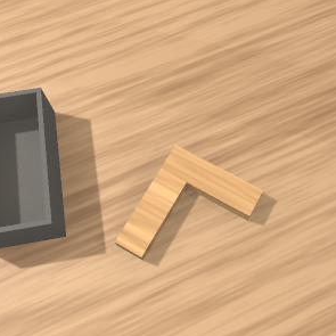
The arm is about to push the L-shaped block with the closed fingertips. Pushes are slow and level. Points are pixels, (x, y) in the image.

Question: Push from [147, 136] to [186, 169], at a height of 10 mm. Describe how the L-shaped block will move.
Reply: It slides, and turns clockwise by about 15° (seen from above).
